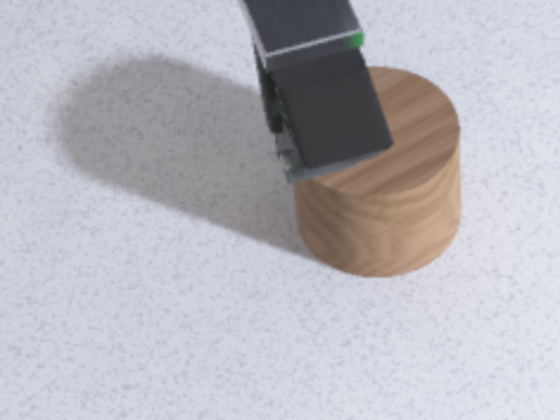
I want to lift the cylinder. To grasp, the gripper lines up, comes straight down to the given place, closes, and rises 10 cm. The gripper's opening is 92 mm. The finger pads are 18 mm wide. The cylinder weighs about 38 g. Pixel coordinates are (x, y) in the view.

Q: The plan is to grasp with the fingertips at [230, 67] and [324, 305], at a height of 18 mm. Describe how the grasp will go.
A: A finger catches its edge, and pushes it aside.
